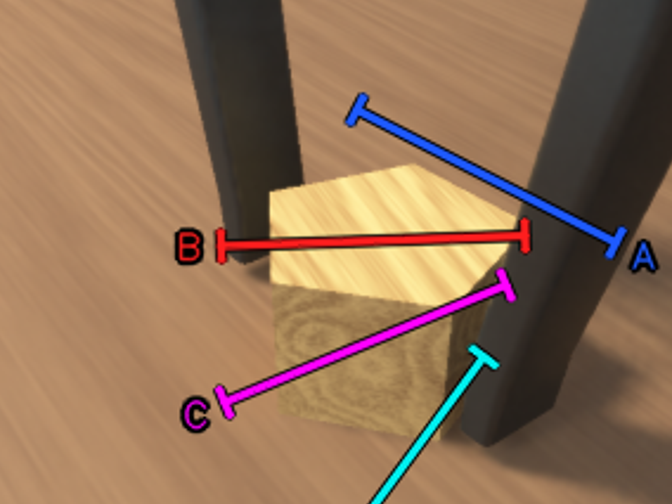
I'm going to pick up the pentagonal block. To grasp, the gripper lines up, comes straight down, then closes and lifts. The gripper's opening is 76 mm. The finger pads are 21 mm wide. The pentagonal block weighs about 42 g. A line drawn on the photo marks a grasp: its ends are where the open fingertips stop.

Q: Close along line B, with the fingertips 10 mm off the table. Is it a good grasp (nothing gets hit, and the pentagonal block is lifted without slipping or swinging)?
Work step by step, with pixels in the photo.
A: Open fingertips: (221, 246) and (525, 235)
Way in: clear.
The fingers overlap it by 24 mm from their tips.
They only catch its edge, so the first finger pushes it aside.
Answer: No.
